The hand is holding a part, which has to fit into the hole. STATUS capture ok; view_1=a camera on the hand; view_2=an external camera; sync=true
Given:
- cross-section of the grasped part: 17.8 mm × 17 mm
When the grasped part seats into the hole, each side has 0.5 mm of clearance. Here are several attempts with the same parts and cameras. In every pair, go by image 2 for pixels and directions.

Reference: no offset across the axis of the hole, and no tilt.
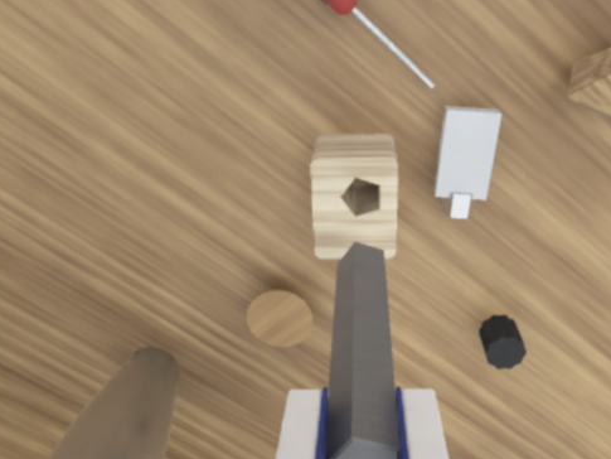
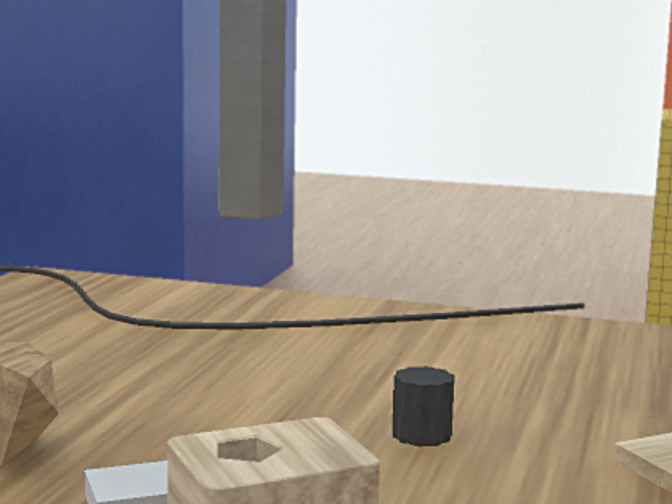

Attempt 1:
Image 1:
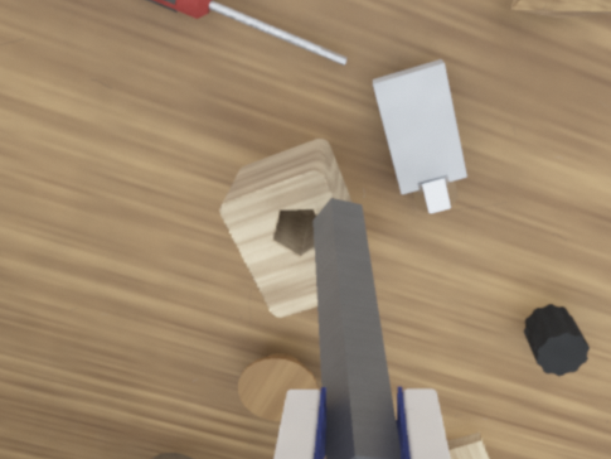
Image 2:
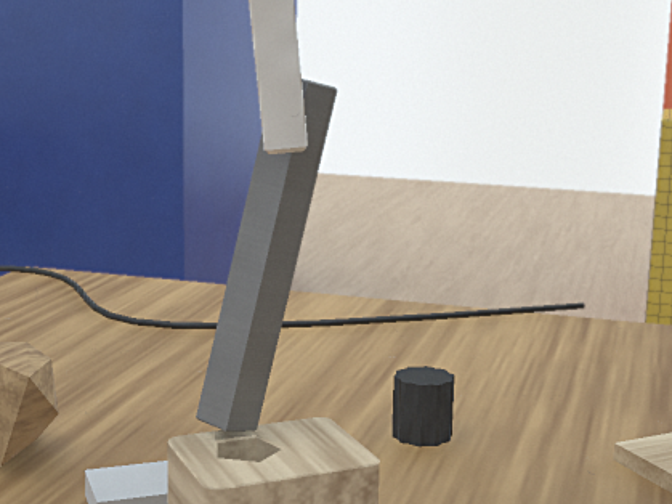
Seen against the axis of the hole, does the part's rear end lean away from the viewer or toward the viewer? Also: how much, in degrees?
Away, 4.8°

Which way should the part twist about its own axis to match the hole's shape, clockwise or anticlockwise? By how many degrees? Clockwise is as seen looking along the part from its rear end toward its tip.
Anticlockwise, 19.6°

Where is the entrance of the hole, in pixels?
(246, 448)

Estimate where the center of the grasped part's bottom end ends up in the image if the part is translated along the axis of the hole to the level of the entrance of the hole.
(225, 429)

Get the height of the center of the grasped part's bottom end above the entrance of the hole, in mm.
2 mm
